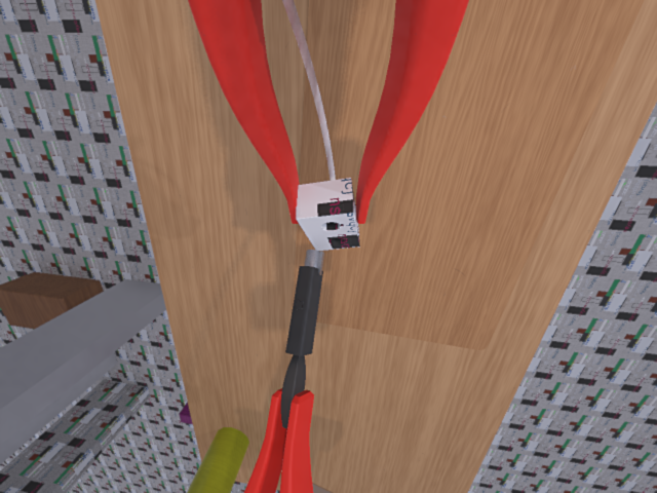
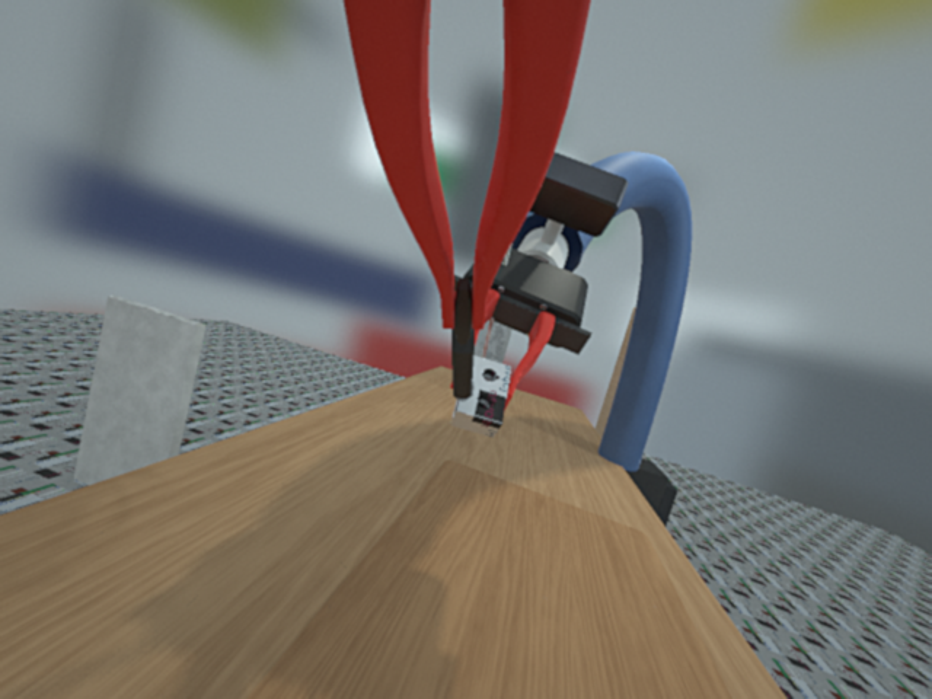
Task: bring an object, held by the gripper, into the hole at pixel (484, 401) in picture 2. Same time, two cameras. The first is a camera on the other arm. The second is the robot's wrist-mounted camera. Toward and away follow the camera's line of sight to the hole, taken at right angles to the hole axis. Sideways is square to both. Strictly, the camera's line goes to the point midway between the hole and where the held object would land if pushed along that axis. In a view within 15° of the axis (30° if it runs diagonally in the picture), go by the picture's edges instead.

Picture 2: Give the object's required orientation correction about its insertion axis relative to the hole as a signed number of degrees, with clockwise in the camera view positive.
12°

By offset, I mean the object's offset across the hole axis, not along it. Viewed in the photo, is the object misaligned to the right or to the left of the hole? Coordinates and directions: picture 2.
Left

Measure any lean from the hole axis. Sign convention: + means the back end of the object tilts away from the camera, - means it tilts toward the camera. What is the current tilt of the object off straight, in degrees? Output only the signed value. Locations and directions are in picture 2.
-8

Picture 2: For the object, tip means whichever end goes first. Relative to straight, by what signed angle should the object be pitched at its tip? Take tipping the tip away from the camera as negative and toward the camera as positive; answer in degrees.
+8°

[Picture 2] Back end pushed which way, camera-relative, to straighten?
Away from the camera.

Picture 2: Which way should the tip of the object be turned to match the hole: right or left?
Left

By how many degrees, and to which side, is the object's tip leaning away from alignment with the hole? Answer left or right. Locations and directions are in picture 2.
9 degrees, right
